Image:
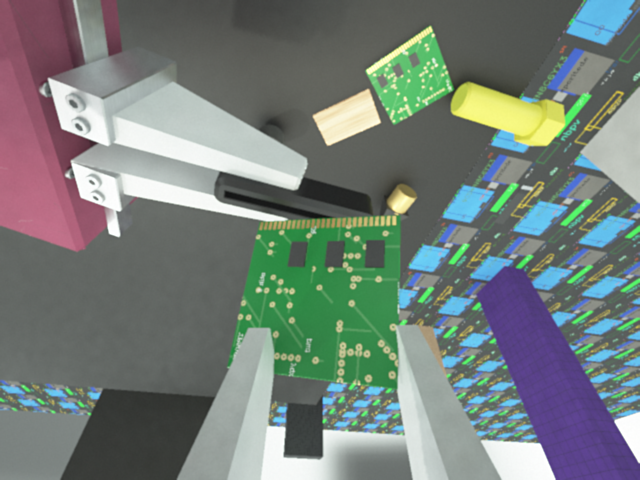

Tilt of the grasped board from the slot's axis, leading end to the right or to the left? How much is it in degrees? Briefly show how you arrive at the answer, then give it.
Leading end at (325, 219)
50 mm back along its center line: (307, 359)
If it were straight, that would be at (327, 344)
The difference has a component of 17.3 px to the left
At about 3.45 px/mm, that's 17.3 / 3.45 = 5.0 mm
Its tail end leans asin(5.0 / 50) = 6° that way, so its leading end points to the right
So: 6° right
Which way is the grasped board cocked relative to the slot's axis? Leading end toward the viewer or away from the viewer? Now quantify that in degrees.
20° toward
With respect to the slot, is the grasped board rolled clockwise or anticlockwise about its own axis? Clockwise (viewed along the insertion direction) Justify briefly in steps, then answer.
Across its leading end, its midline runs from (262, 222) to (398, 215)
Matched to the slot, that would run from (254, 201) to (389, 235)
So it's rolled about 34° anticlockwise
So: Anticlockwise
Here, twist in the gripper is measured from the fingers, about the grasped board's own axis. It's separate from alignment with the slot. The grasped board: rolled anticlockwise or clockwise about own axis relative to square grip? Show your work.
Across its leading end, its midline runs from (262, 222) to (398, 215)
Square in the fingers, that would run from (256, 213) to (397, 225)
So it's rolled about 15° anticlockwise
So: Anticlockwise
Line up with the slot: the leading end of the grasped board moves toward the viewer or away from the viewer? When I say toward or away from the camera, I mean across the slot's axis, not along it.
Away
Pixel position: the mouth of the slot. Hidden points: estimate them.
(296, 211)
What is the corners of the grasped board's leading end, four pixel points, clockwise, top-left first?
(261, 221), (398, 214), (398, 217), (263, 222)
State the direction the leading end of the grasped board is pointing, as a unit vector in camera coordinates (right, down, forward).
[0.12, -0.90, 0.41]
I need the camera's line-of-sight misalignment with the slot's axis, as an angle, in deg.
41
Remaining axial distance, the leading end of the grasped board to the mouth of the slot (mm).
8.5 mm
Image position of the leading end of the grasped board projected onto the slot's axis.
(294, 226)
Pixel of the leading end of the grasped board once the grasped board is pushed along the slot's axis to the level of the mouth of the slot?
(325, 204)
